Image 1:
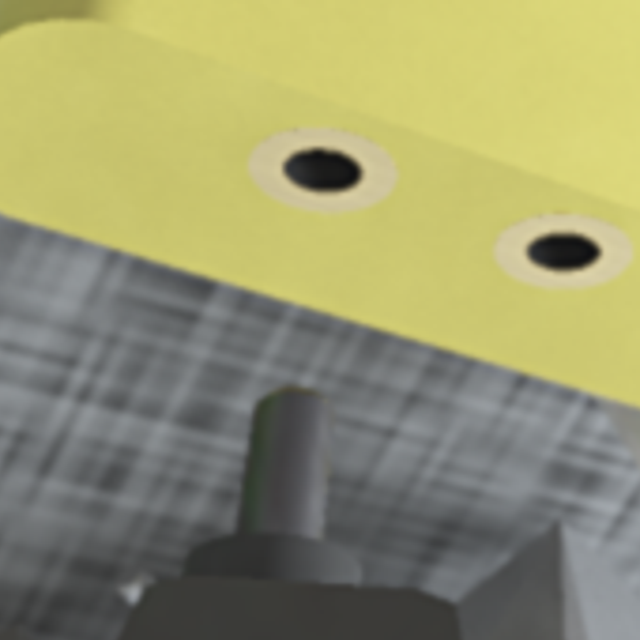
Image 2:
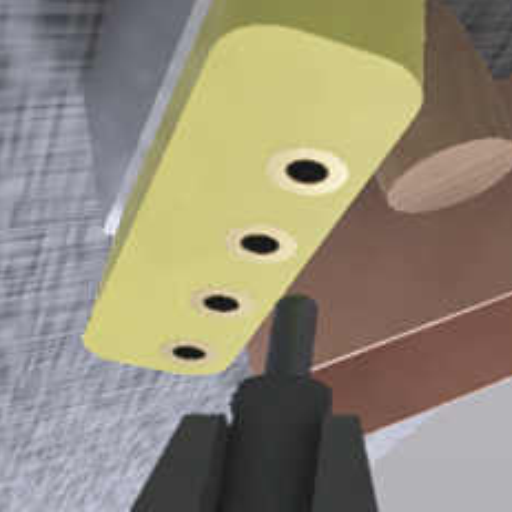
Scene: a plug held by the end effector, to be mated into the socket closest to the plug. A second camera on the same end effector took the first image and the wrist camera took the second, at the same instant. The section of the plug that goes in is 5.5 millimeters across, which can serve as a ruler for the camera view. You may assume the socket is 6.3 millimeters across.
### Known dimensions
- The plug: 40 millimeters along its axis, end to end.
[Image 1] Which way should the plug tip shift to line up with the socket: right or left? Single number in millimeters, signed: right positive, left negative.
-0.5
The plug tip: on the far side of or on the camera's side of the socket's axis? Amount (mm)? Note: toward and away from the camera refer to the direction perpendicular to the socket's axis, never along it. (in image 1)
Camera's side, 0.9 mm
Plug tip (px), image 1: (296, 399)
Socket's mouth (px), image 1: (323, 170)
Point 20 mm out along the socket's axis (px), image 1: (285, 424)
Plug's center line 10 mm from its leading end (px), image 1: (275, 552)
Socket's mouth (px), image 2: (307, 171)
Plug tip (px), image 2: (297, 300)
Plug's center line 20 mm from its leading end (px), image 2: (273, 479)
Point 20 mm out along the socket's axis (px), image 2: (287, 309)
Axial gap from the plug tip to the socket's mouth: 18.6 mm
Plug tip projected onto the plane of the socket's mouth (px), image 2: (314, 174)
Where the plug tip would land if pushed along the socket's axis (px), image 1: (330, 164)
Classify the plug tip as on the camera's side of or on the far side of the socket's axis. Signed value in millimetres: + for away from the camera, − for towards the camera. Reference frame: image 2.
+0.4
